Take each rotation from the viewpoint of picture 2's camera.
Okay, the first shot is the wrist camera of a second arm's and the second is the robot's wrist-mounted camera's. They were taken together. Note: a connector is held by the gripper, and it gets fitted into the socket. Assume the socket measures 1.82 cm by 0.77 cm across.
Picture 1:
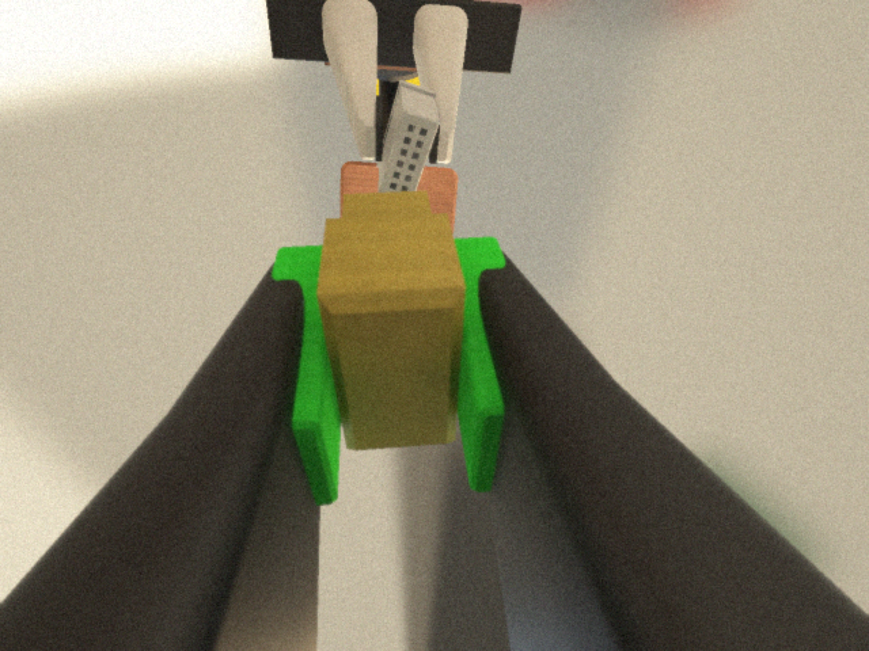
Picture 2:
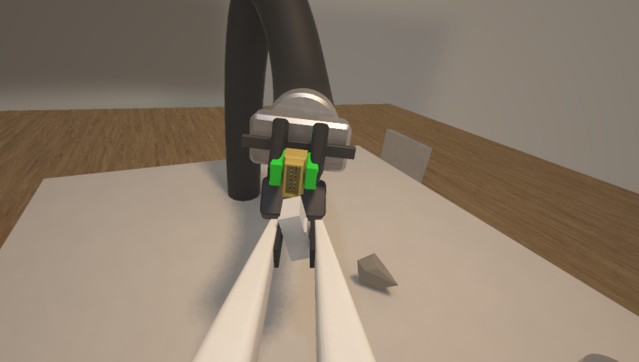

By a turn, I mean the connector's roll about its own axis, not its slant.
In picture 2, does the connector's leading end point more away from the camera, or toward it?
away

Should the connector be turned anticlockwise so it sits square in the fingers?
no

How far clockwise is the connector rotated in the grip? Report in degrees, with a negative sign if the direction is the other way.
-14
